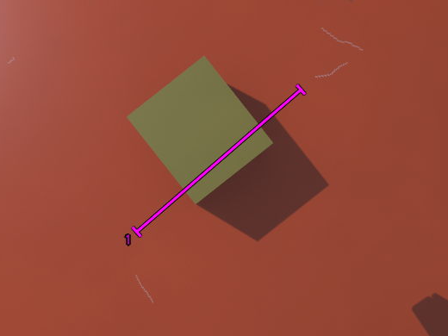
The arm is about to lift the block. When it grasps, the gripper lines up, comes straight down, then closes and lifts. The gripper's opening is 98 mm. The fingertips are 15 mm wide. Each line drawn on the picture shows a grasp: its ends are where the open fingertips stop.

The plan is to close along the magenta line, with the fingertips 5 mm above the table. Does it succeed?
Yes
